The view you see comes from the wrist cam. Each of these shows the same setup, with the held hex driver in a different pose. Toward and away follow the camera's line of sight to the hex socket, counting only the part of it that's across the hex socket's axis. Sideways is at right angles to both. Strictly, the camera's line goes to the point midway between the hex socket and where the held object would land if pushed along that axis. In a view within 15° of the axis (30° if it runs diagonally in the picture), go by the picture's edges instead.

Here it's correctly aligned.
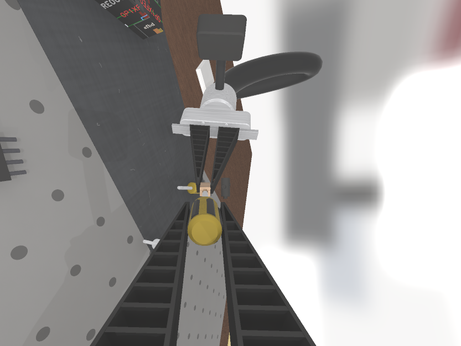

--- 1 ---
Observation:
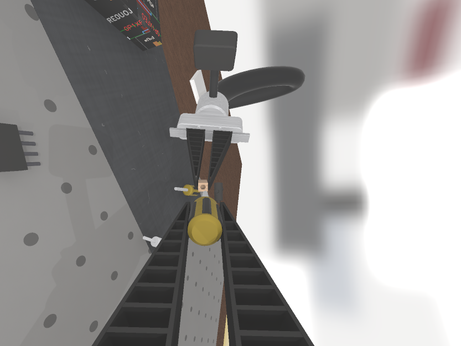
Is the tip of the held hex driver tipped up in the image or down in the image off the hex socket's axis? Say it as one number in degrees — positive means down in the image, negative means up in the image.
-3
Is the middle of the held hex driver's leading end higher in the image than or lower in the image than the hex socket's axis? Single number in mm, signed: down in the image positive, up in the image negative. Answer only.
2.1
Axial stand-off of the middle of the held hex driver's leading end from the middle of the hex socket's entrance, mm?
Can't tell exactly from nearly end-on: roughly 13 to 38 mm. A side view would settle it.

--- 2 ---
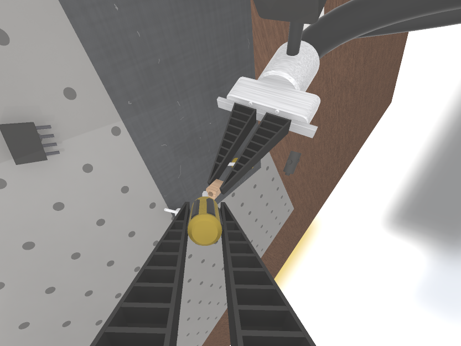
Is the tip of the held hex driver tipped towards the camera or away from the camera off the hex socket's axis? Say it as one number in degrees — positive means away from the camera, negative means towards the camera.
30
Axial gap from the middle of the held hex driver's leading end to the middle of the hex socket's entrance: 2.0 mm
